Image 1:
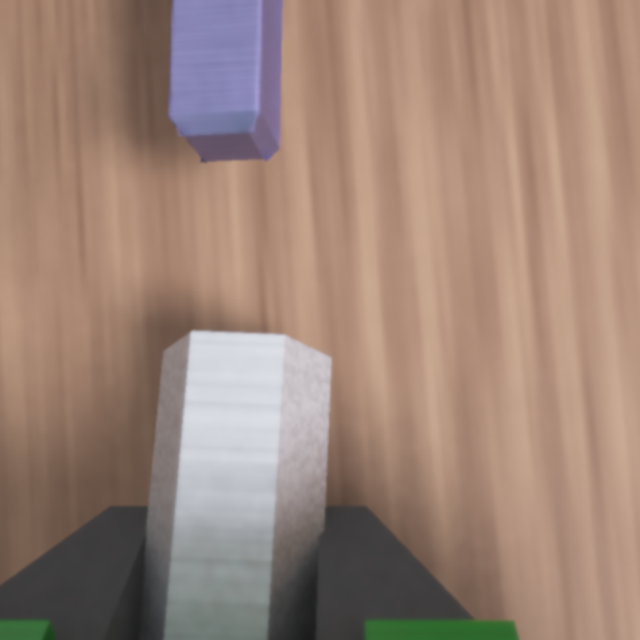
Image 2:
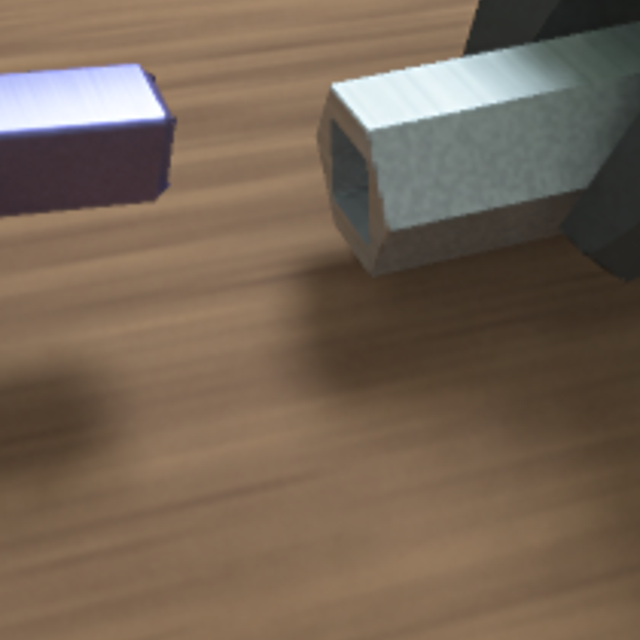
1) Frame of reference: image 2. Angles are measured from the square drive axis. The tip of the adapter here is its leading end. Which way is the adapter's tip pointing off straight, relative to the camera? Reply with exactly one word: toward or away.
away
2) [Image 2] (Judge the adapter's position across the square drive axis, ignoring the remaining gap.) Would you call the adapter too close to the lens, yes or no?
No
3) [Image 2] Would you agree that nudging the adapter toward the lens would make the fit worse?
No
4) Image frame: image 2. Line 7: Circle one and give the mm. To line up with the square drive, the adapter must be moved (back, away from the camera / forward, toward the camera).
Forward, toward the camera, 8 mm
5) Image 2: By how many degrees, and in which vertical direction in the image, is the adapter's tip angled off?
6° down
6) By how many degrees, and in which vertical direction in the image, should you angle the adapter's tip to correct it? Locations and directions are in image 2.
6° up
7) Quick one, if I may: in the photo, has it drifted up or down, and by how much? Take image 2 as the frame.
Down, 8 mm
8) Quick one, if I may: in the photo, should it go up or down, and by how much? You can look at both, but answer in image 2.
Up, 8 mm
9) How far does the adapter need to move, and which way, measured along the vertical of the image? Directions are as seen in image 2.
8 mm toward the top
